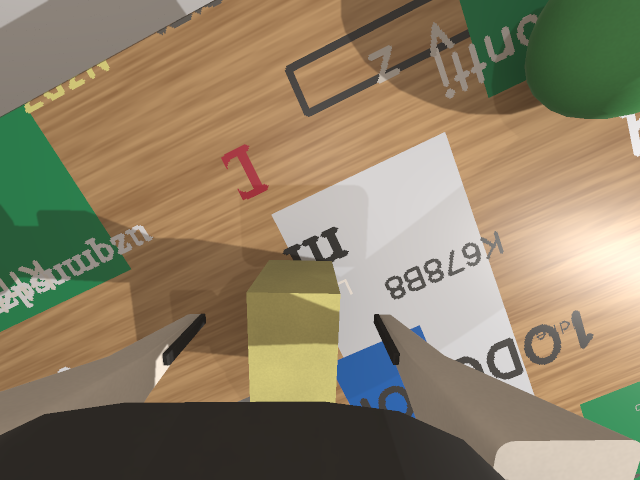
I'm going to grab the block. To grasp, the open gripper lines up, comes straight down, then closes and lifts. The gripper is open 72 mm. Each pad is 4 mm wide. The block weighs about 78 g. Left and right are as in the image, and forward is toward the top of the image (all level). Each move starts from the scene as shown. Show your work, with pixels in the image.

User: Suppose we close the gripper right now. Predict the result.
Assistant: Open fingertips: (206, 317) and (373, 318)
Their height above the table: 28 mm
Way in: clear.
The fingers overlap it by 15 mm from their tips.
Width at the pads: 32 mm
Once gripped, the pads press on it head-on.
Weight: about 78 g
Center of mass: (297, 334), 12 mm horizontally from the middle of where it's gripped
The pads can hold that.
Answer: It's held firmly, and lifts cleanly.

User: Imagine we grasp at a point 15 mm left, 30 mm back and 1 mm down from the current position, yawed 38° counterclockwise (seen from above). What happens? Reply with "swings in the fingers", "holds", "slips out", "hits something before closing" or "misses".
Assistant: Open fingertips: (201, 419) and (321, 333)
Their height above the table: 27 mm
Way in: a finger hits the block at (323, 350).
Answer: hits something before closing

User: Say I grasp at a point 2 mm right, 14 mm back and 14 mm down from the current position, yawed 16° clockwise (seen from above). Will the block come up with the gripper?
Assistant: Open fingertips: (227, 309) and (365, 346)
Their height above the table: 14 mm
Way in: clear.
The fingers overlap it by 29 mm from their tips.
Width at the pads: 35 mm
Once gripped, the pads press on it about 15° from head-on.
Weight: about 78 g
Center of mass: (297, 334), 2 mm horizontally from the middle of where it's gripped
The pads can hold that.
Answer: Yes.

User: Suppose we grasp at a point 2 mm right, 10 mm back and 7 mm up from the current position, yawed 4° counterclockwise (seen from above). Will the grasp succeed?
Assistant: Open fingertips: (207, 354) and (382, 344)
Their height above the table: 35 mm
Way in: clear.
The fingers overlap it by 8 mm from their tips.
Width at the pads: 33 mm
Once gripped, the pads press on it about 5° from head-on.
Weight: about 78 g
Center of mass: (297, 334), 2 mm horizontally from the middle of where it's gripped
The pads can hold that.
Answer: Yes.

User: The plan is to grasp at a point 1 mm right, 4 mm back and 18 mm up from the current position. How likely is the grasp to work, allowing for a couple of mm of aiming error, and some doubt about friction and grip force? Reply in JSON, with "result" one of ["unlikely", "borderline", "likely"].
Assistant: Open fingertips: (186, 353) and (386, 352)
Their height above the table: 47 mm
Way in: clear.
Between the pads: nothing. They close 3 mm short of it.
Answer: {"result": "unlikely"}

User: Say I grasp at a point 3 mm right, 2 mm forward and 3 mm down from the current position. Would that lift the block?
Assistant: Open fingertips: (216, 308) and (379, 309)
Their height above the table: 25 mm
Way in: clear.
The fingers overlap it by 18 mm from their tips.
Width at the pads: 32 mm
Once gripped, the pads press on it head-on.
Weight: about 78 g
Center of mass: (297, 334), 14 mm horizontally from the middle of where it's gripped
The pads can hold that.
Answer: Yes
